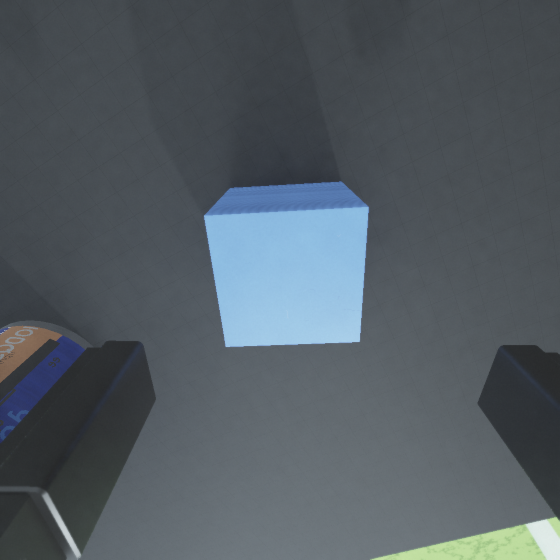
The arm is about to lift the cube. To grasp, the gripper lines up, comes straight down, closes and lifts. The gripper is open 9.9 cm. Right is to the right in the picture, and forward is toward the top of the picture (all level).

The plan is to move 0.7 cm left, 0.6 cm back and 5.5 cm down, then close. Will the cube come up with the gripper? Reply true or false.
true

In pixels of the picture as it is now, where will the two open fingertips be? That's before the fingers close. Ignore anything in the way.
(184, 297) and (398, 299)

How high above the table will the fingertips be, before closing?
0.9 cm

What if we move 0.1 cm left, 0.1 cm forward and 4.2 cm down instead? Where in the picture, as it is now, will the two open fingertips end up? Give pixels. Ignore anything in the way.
(186, 299) and (425, 301)

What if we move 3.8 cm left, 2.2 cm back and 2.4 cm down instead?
(88, 371) and (336, 374)

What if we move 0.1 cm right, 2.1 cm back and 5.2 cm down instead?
(203, 330) and (412, 332)
